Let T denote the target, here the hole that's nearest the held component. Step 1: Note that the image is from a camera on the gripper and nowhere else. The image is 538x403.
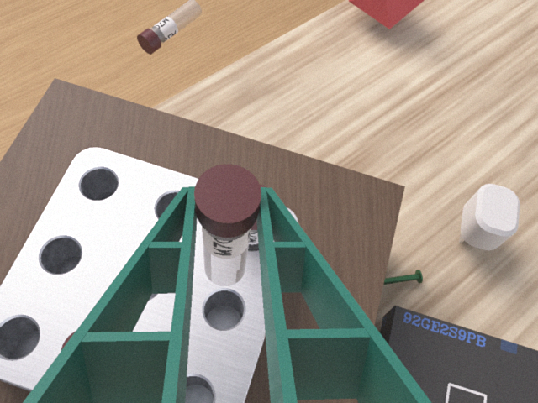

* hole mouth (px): (224, 308)
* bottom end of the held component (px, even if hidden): (224, 267)
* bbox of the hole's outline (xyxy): [204, 289, 243, 328]
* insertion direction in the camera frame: [-0.08, 0.45, 0.89]
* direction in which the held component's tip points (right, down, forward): [-0.09, 0.45, 0.89]
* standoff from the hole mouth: 48.2 mm
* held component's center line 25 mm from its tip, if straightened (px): (225, 239)
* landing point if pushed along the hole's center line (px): (224, 306)

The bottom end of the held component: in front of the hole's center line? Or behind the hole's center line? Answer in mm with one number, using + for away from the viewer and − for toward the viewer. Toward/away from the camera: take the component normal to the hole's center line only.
1.1

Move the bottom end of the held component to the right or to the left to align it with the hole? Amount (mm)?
0.0 mm

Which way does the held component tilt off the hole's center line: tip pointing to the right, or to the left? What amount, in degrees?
0°
